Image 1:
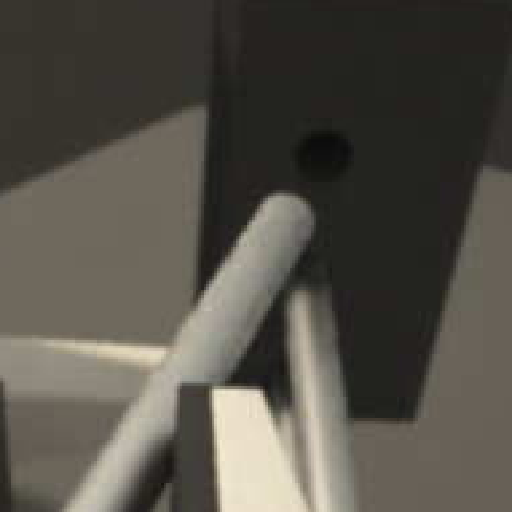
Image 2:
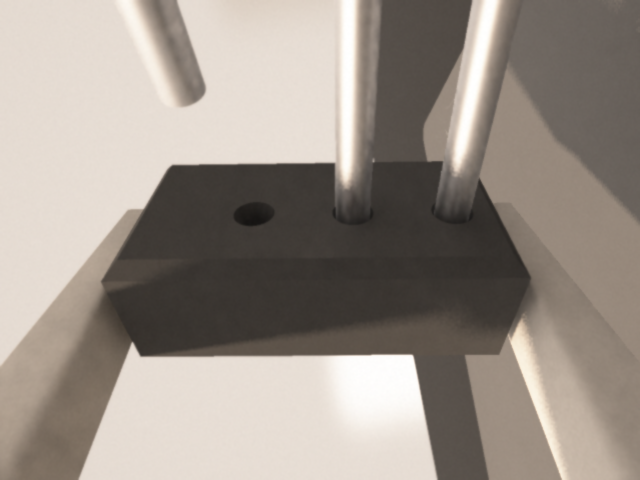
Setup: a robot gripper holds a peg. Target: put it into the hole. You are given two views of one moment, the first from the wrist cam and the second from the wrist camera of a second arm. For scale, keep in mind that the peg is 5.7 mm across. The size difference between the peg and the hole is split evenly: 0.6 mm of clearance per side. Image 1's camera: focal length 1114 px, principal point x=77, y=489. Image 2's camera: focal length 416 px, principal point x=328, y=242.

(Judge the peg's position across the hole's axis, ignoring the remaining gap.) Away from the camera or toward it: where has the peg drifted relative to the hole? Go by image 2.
Toward it
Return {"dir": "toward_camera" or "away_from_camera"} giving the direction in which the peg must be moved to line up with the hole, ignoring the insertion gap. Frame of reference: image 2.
{"dir": "away_from_camera"}
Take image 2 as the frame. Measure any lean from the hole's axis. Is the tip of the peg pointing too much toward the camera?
No
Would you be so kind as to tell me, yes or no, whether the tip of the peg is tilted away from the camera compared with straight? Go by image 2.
Yes
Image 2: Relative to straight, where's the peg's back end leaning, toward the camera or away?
It's leaning toward the camera.
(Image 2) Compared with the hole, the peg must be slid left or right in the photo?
Right
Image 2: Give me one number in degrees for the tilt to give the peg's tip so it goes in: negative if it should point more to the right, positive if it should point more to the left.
+6°
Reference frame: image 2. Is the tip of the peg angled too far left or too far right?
Too far right
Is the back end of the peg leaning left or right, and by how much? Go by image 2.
Left, 6°
